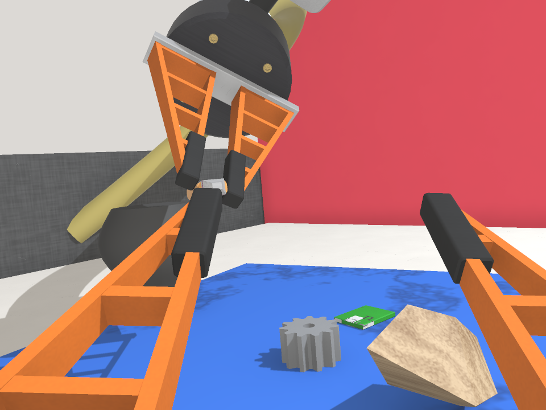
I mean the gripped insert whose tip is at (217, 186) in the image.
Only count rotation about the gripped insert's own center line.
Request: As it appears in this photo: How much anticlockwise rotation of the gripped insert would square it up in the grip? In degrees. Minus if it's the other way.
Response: -28
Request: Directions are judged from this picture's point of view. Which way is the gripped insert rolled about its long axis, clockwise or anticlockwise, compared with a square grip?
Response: Anticlockwise
